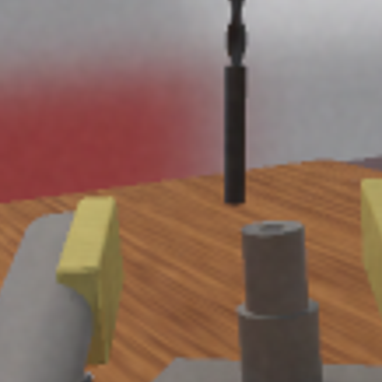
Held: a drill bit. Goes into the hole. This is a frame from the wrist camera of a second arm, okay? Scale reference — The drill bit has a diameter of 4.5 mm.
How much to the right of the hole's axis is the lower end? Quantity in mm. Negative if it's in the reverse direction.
-7.9

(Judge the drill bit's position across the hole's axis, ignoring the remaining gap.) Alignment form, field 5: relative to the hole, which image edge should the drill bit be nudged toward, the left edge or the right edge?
Right edge

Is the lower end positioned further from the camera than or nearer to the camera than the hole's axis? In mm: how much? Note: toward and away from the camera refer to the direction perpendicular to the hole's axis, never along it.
Hard to tell from this view: somewhere between 6.0 mm nearer and 9.0 mm further. I'd look again from closer, or from another side.

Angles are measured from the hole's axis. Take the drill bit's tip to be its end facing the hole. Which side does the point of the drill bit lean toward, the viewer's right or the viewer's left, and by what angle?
The viewer's left, 4.6°

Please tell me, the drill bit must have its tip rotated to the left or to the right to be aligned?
To the right.
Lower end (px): (233, 204)
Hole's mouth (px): (272, 226)
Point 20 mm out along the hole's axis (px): (266, 133)
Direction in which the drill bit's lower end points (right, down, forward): [-0.01, 0.99, 0.15]
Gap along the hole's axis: 4.8 mm
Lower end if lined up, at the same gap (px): (271, 204)
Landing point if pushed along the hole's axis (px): (235, 226)
